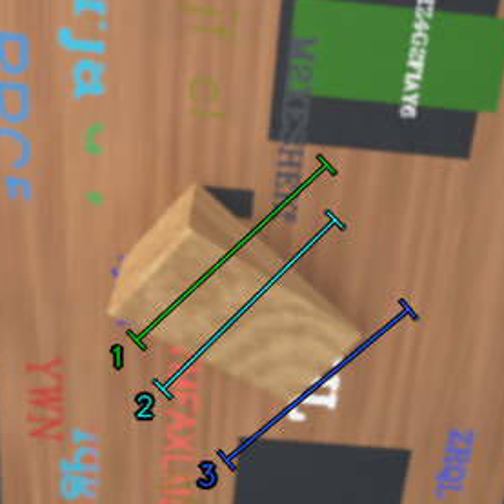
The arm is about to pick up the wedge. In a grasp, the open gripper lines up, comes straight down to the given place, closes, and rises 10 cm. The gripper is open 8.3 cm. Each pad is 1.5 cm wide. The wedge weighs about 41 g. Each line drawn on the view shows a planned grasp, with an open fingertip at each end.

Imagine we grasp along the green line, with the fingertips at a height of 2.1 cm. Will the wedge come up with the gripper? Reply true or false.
true
